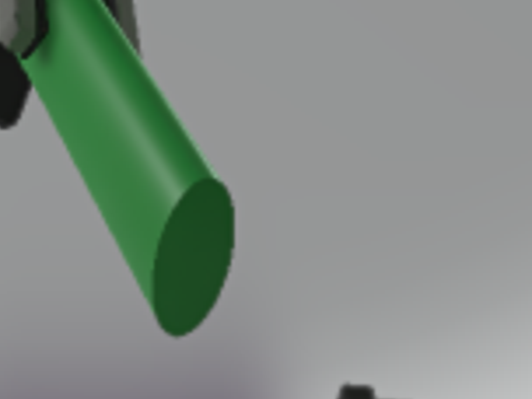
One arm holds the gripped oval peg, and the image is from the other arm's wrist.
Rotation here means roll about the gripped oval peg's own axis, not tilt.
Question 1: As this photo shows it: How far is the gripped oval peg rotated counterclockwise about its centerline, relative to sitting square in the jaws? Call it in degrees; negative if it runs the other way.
20

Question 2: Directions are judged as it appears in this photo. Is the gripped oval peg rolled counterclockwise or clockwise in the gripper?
counterclockwise
